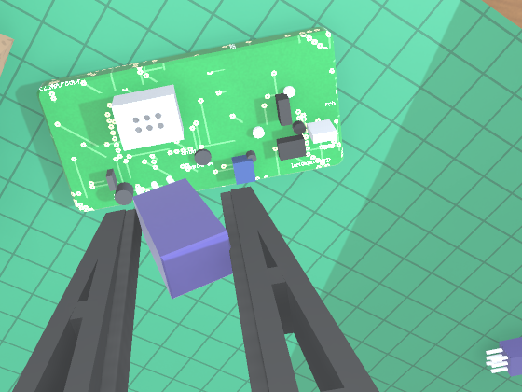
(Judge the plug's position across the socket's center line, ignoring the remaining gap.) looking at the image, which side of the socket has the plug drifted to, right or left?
right
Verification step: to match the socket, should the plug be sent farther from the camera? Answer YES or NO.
YES
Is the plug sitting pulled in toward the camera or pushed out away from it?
Pulled in toward the camera, 7 mm.
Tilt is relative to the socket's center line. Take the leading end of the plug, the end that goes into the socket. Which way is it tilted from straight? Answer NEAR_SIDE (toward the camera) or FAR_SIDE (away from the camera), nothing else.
FAR_SIDE
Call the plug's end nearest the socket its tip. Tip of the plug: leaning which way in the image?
Left
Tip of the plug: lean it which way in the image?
Right
